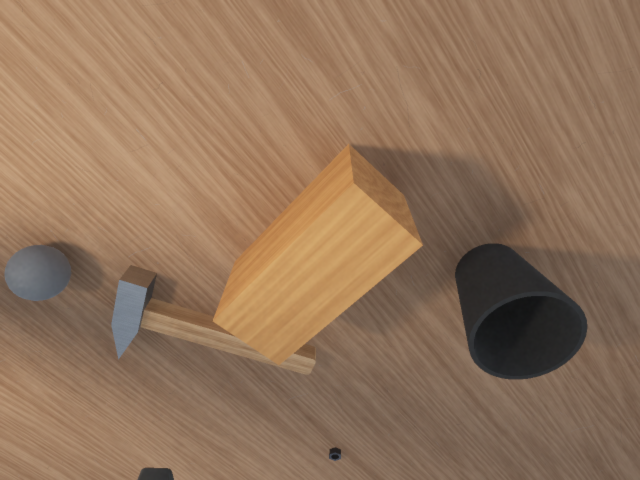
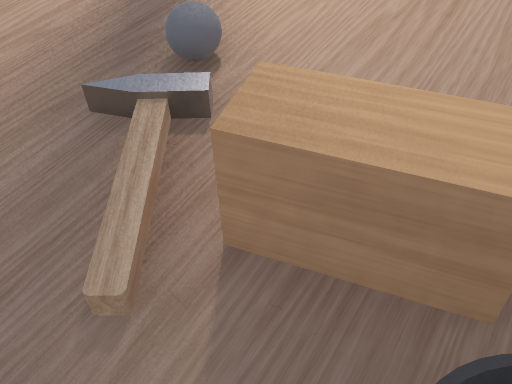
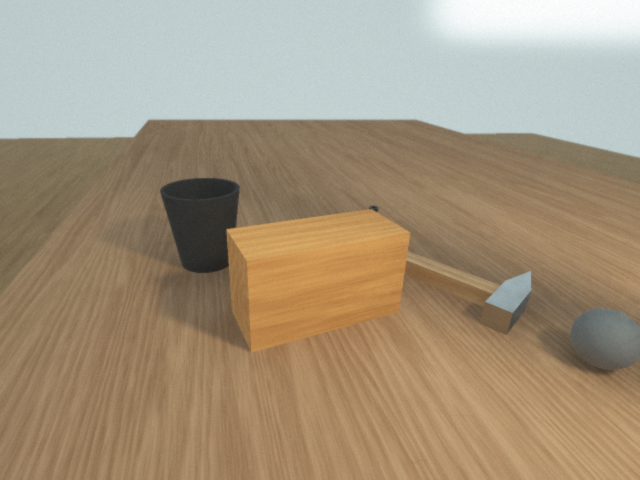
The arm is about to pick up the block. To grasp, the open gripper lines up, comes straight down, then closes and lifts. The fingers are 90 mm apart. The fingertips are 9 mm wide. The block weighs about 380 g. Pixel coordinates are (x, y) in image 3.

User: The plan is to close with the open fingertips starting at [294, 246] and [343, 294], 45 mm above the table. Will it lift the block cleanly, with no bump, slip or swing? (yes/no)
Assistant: yes
